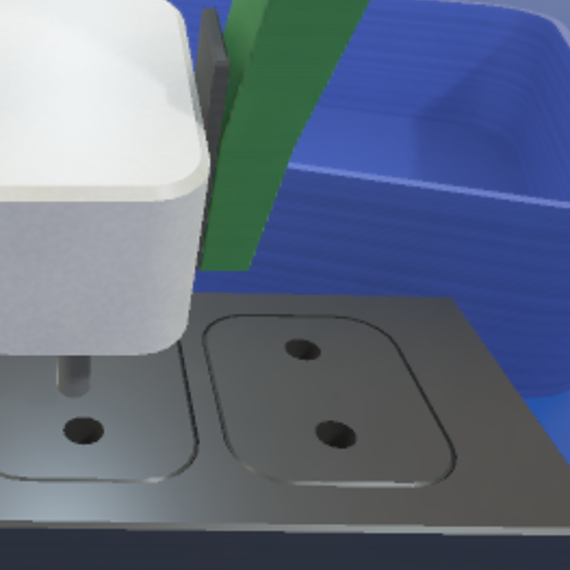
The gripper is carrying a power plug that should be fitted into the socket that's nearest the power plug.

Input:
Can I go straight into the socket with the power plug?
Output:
Not yet. Tilt the power plug's rear end 13 degrees further from the camera, pivoting on its tip. Move the power plug 1.5 mm to the right and 1.0 mm nearer to the camera. Then guide it straight in.

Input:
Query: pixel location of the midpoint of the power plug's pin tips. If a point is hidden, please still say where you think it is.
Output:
(73, 332)

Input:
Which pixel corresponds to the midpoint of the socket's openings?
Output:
(82, 385)

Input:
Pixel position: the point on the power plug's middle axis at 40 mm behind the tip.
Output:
(73, 75)

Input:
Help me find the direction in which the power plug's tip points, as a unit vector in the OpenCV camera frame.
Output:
[0.00, 0.69, 0.72]

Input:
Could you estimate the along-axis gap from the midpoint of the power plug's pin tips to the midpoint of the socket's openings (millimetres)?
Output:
8.6 mm

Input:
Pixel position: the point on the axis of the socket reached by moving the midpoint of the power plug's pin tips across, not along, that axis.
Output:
(84, 336)

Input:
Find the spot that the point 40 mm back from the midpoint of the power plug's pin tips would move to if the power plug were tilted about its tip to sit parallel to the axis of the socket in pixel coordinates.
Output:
(81, 40)

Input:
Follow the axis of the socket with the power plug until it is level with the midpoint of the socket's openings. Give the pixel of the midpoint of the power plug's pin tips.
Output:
(72, 380)
